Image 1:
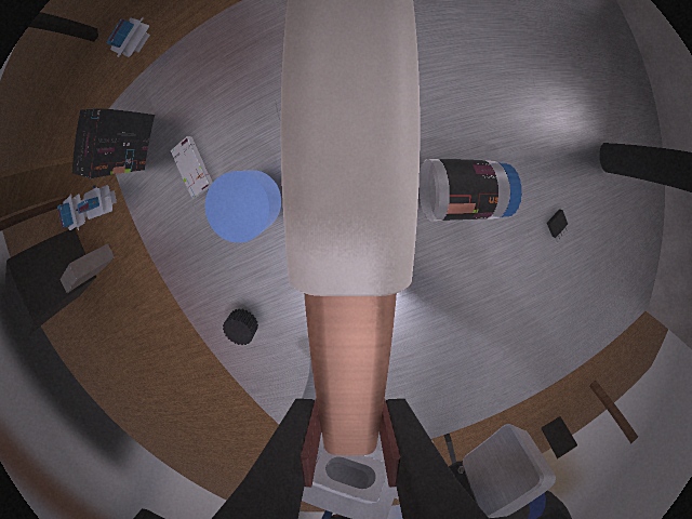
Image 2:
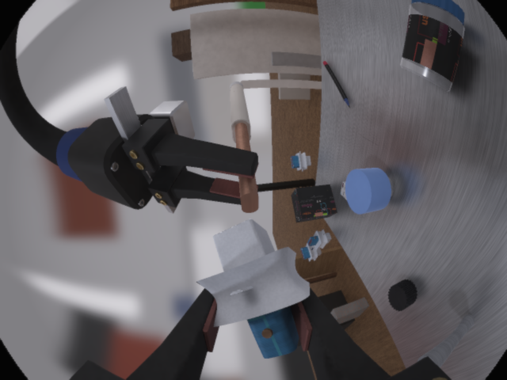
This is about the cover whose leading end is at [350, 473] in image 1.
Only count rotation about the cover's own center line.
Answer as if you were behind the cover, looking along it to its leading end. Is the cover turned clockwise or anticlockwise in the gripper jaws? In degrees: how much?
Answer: Anticlockwise, 16.9°

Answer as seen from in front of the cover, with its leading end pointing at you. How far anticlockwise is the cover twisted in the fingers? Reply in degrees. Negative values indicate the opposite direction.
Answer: -16.9

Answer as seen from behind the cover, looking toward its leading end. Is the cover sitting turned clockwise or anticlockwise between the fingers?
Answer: Anticlockwise

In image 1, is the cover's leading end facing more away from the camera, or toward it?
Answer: Toward

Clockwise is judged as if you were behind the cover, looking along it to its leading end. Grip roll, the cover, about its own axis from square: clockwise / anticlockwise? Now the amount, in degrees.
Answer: Anticlockwise, 16.9°
